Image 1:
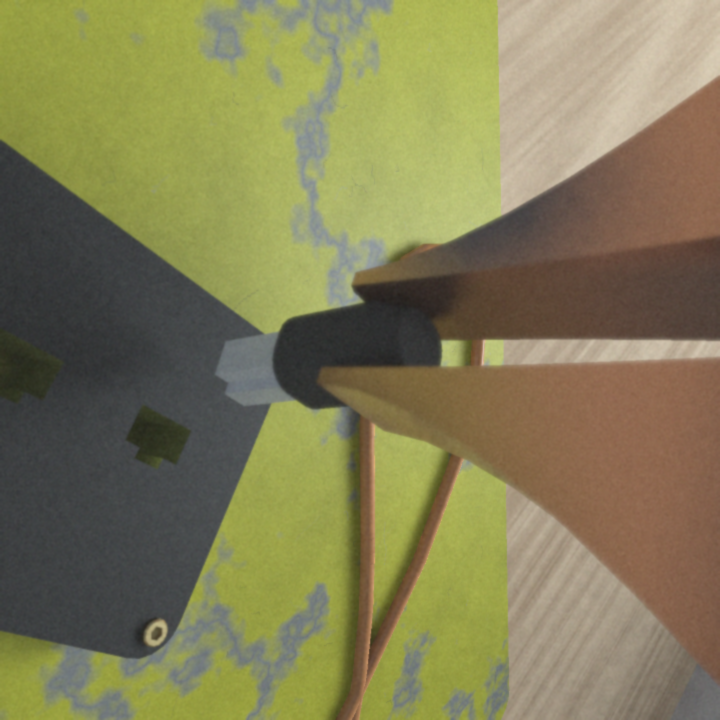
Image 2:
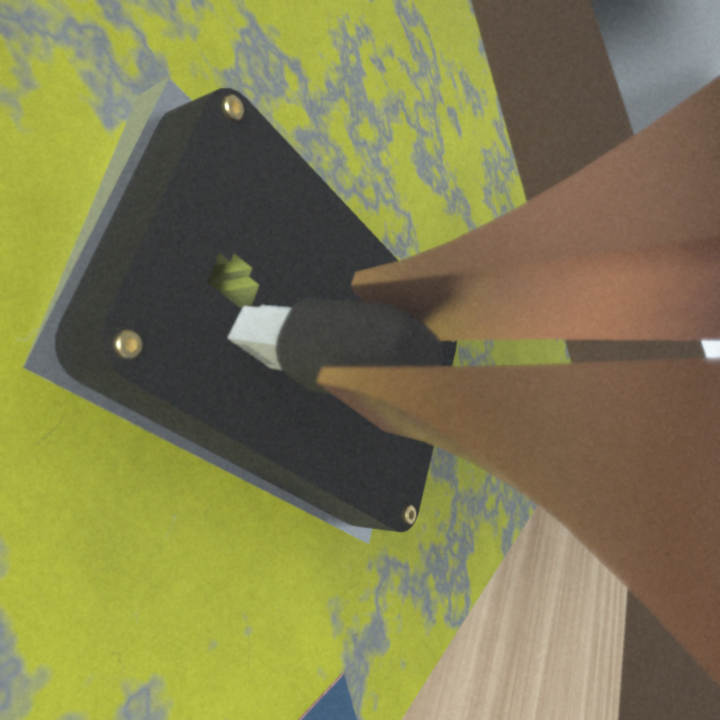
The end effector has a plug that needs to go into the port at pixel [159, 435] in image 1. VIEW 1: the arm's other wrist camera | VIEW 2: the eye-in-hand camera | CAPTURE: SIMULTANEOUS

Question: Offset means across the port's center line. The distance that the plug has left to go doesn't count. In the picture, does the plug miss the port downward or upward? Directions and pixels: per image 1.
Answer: It misses upward in the picture.
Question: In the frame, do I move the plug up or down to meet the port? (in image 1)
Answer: down
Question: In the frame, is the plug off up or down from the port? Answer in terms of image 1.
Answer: up
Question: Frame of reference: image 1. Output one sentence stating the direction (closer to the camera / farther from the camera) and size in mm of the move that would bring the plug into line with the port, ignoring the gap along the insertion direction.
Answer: Move it 6 mm closer to the camera.
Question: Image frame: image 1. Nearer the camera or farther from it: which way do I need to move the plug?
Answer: Nearer the camera.
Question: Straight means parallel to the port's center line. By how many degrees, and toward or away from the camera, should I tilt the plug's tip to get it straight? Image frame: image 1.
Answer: 4 degrees, away from the camera.
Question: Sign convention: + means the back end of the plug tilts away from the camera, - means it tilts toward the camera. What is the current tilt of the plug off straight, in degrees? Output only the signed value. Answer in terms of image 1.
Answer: +4
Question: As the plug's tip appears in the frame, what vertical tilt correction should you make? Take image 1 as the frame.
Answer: Tip tilted up
